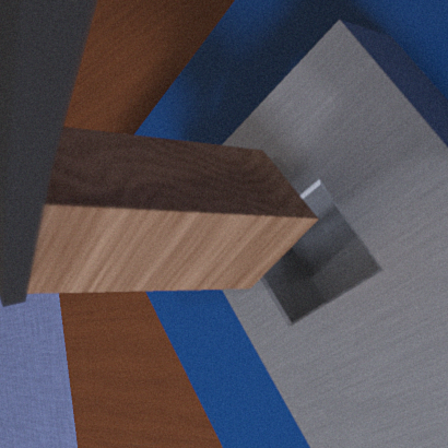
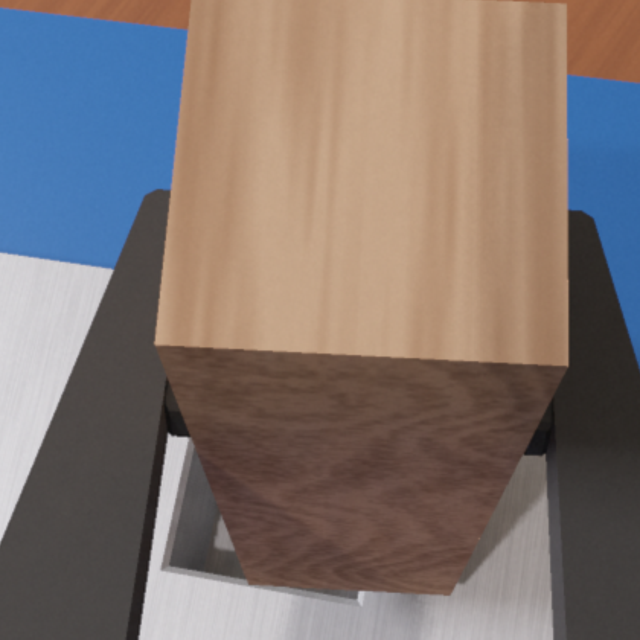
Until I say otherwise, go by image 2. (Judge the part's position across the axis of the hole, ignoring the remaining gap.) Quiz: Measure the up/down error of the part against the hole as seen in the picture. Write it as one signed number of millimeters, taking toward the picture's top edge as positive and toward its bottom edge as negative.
-2.5 mm
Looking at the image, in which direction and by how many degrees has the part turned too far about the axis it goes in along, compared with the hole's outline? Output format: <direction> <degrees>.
counterclockwise 8
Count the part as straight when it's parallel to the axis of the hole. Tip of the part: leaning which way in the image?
Left
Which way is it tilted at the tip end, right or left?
left
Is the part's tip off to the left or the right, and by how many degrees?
The left, 7°
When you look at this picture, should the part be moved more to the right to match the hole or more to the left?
left
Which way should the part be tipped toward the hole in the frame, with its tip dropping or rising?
rising
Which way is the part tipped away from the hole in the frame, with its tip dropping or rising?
dropping
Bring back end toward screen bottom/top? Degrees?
Toward screen bottom, 3°
